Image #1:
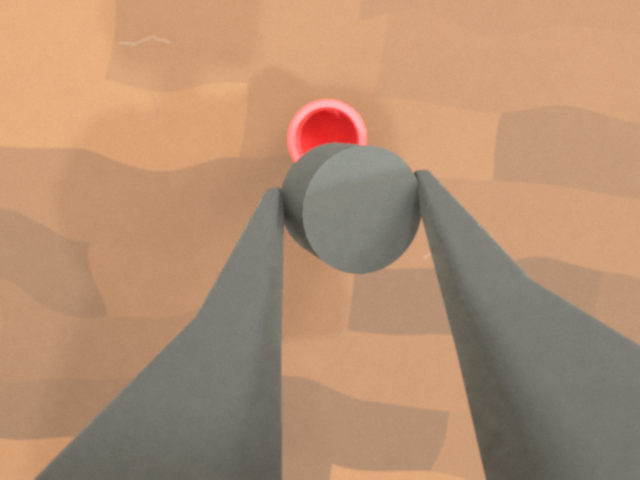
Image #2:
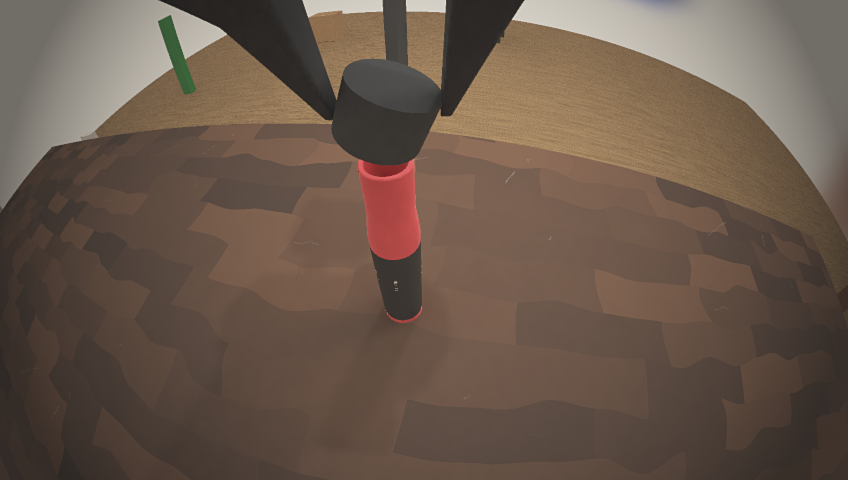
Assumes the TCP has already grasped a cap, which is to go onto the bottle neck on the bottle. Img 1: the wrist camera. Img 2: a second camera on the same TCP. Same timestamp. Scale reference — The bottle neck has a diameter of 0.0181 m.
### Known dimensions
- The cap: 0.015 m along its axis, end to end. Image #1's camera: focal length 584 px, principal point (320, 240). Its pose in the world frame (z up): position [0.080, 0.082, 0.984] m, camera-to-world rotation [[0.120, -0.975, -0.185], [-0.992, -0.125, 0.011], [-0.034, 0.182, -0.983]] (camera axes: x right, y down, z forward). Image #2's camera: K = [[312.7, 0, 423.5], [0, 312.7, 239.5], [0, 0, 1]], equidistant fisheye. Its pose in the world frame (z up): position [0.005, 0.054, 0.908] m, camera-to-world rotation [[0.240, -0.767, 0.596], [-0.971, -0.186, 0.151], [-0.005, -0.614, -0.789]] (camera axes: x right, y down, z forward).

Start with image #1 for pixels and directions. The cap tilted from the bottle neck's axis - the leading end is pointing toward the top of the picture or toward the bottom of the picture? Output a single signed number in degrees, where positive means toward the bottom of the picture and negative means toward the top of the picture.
-1
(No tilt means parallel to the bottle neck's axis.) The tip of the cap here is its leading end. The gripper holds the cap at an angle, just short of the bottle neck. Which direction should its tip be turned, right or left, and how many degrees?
Right, 21 degrees
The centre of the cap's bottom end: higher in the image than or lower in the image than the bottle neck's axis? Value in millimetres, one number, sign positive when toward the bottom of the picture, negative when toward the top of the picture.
11.9
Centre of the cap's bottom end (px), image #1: (334, 200)
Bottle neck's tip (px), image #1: (327, 139)
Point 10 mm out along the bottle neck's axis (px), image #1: (326, 140)
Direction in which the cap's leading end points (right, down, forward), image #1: [-0.32, -0.19, 0.93]
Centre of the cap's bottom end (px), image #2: (377, 133)
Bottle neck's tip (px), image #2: (385, 161)
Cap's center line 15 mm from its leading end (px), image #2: (394, 83)
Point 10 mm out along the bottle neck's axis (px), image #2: (382, 135)
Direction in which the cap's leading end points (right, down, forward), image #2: [-0.35, 0.53, 0.77]
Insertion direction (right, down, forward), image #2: [0.00, 0.61, 0.79]
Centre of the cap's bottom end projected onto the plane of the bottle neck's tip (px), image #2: (383, 187)
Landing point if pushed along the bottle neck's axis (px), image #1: (335, 191)
